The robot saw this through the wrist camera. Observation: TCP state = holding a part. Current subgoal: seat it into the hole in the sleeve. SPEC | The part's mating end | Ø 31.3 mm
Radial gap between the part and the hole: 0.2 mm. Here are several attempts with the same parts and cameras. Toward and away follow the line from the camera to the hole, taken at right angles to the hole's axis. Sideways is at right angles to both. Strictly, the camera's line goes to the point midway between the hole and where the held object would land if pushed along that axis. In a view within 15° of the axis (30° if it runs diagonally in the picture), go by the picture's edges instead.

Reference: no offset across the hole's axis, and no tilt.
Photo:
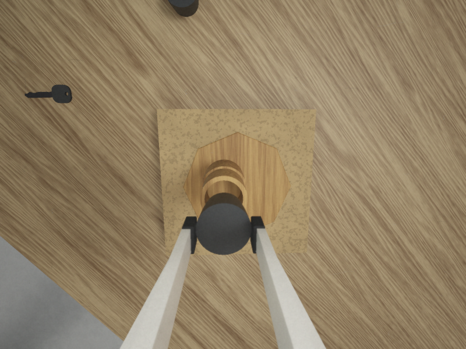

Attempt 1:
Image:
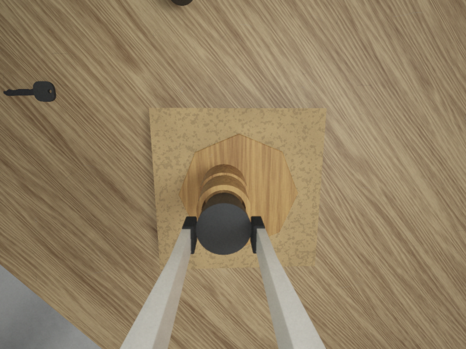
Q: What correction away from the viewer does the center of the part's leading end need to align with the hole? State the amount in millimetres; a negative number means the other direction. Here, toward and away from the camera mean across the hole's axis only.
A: 0.1
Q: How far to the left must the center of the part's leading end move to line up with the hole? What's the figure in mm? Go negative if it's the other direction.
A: 0.0
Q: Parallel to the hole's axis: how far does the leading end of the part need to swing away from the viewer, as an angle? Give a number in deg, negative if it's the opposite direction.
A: 0
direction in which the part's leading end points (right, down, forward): [-0.04, -0.21, 0.98]

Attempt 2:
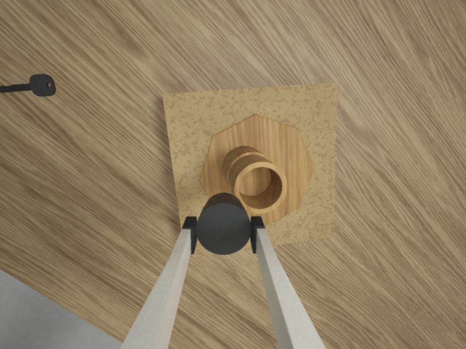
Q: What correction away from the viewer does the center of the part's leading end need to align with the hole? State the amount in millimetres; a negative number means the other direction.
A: -2.0
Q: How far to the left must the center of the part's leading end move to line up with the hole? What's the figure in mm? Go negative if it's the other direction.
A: -31.2
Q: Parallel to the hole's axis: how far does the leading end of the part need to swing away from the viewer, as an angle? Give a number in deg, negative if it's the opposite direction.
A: -4
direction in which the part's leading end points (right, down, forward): [-0.04, -0.21, 0.98]

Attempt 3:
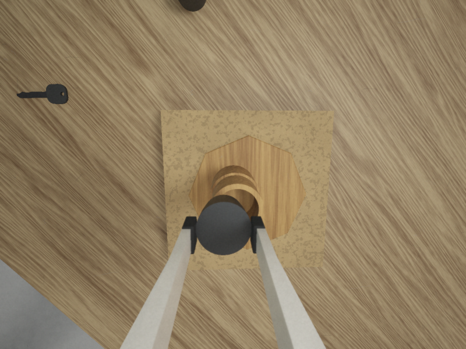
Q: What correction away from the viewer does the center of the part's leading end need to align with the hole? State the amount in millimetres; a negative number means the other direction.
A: -0.9
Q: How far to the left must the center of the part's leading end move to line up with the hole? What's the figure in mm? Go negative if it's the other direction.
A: -10.1
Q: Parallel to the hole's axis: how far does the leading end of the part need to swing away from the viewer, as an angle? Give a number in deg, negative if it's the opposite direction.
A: -3
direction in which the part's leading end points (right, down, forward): [-0.05, -0.14, 0.99]

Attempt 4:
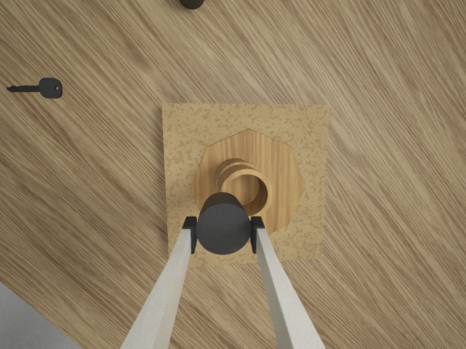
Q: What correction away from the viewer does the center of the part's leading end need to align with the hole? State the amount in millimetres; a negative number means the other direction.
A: -1.1
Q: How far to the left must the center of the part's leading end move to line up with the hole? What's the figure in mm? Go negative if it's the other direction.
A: -20.8
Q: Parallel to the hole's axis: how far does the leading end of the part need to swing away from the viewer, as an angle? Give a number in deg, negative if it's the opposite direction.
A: 4
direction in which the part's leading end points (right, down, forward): [-0.09, -0.23, 0.97]

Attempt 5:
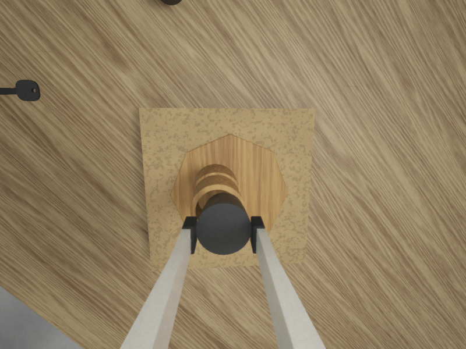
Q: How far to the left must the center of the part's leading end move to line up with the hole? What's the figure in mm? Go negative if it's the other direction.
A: 4.3
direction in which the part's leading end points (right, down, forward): [-0.04, -0.21, 0.98]

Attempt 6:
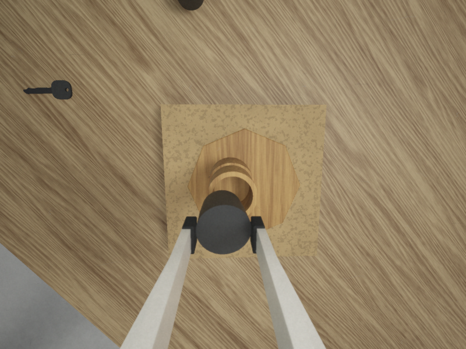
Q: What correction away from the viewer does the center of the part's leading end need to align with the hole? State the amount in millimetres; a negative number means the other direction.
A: -3.7
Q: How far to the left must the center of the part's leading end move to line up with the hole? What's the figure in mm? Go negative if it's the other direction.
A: -8.2
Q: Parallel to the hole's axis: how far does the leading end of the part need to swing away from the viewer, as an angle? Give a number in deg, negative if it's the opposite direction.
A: 7
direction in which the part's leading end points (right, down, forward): [-0.09, -0.30, 0.95]

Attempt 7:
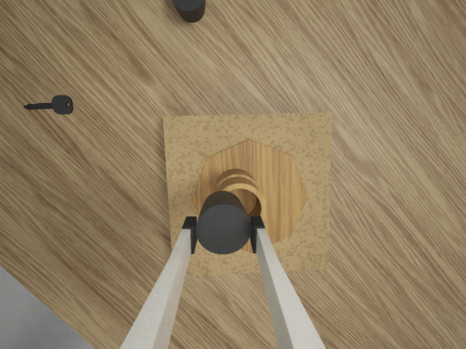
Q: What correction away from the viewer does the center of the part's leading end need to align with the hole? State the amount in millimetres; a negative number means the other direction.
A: 3.1
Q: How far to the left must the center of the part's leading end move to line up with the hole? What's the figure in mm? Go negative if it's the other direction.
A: -12.7
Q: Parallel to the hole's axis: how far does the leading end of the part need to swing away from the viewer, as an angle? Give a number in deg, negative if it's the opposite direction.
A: 8
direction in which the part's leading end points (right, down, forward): [-0.08, -0.27, 0.96]
